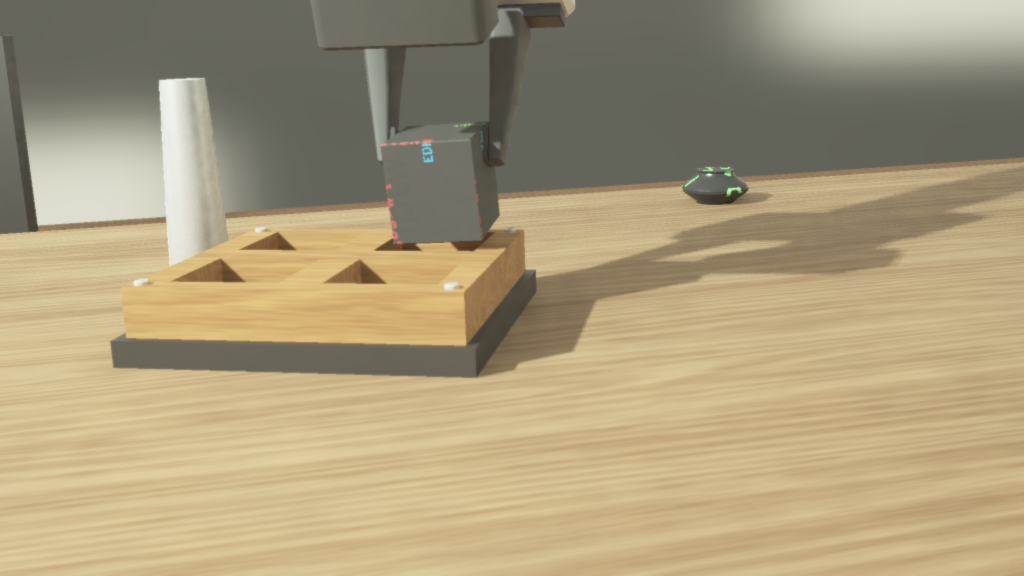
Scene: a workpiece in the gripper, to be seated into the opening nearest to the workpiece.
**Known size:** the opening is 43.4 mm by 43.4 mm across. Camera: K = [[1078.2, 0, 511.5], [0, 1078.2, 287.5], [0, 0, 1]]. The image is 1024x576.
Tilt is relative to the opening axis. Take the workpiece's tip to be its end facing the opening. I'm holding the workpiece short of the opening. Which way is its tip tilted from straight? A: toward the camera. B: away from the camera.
B
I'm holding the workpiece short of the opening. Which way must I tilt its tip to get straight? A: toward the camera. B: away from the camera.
A
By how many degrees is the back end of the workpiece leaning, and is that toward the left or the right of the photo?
4.1°, toward the left.
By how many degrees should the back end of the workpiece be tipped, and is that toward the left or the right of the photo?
4.1°, toward the right.
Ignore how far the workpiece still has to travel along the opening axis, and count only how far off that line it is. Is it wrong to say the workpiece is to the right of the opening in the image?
No
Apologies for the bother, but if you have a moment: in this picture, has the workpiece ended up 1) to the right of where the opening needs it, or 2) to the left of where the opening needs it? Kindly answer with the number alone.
1
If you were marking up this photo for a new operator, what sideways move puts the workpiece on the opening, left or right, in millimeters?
Left, 5.6 mm
